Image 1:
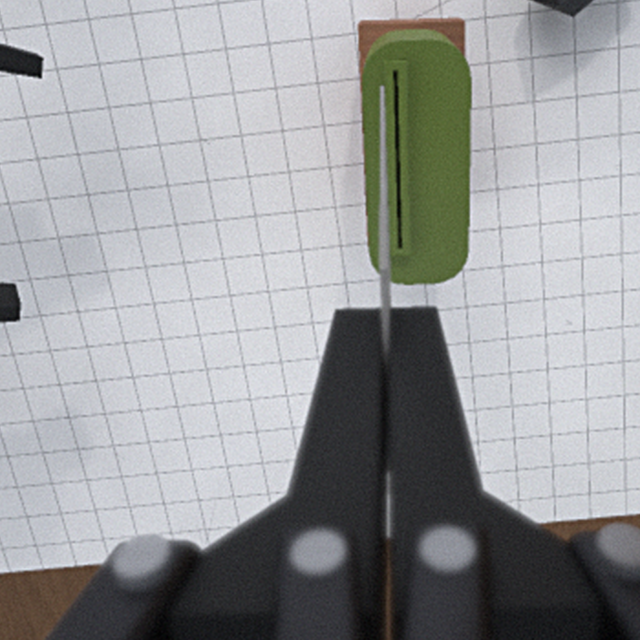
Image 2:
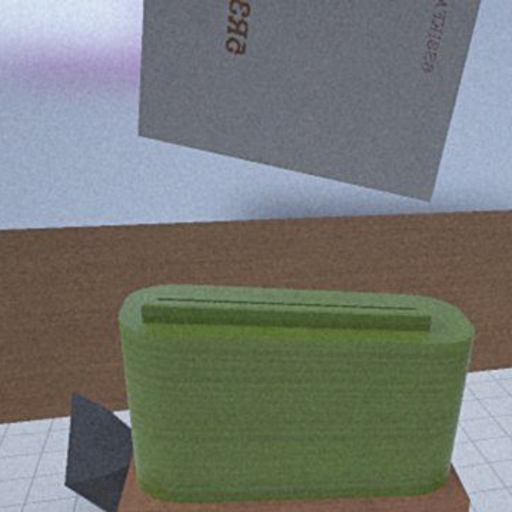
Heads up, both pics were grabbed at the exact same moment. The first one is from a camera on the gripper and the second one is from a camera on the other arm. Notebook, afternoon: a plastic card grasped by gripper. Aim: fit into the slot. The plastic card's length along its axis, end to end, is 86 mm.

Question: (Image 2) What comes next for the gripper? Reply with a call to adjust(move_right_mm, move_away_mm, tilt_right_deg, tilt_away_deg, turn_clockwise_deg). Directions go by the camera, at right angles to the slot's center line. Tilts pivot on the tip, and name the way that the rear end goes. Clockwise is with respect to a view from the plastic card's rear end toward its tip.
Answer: adjust(0.6, 3.5, -7, -1, 0)
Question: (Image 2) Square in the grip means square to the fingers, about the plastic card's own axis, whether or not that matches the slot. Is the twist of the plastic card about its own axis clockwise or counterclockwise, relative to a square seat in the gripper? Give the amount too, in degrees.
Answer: 0°
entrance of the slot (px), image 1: (397, 164)
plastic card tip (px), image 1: (385, 187)
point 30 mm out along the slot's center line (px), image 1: (399, 194)
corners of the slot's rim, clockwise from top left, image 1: (393, 74), (397, 74), (402, 245), (397, 245)
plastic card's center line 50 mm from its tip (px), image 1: (387, 291)
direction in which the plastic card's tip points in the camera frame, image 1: [-0.01, -0.49, 0.87]
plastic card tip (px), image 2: (293, 171)
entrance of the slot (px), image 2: (293, 304)
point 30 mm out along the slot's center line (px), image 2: (297, 150)
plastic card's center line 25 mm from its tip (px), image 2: (317, 14)
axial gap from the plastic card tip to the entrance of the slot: 26.9 mm
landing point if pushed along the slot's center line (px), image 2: (290, 309)
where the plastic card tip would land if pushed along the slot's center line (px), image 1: (386, 161)
